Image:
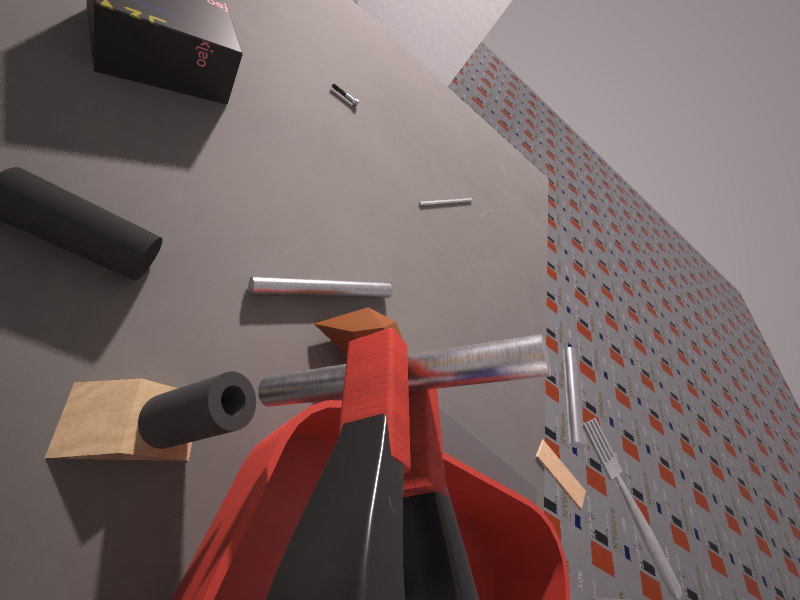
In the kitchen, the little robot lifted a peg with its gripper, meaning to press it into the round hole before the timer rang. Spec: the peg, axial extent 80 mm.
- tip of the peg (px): (269, 391)

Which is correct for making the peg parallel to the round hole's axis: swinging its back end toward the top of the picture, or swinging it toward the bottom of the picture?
up

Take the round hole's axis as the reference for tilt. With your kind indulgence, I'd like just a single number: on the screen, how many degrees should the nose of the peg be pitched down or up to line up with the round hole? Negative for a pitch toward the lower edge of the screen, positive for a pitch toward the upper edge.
-7°
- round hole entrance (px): (233, 400)
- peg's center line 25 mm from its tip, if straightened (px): (337, 371)
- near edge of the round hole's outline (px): (221, 404)
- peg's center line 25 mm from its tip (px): (337, 382)

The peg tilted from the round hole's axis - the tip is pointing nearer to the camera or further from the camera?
further

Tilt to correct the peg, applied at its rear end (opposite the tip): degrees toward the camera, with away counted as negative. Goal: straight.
-2°
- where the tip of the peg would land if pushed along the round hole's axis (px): (231, 402)
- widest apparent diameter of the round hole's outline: 31 px
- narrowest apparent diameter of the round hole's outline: 25 px

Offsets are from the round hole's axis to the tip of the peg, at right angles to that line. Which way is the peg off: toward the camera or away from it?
Toward the camera, 1.0 mm.

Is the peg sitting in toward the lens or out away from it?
in
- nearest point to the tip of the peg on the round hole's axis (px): (271, 389)
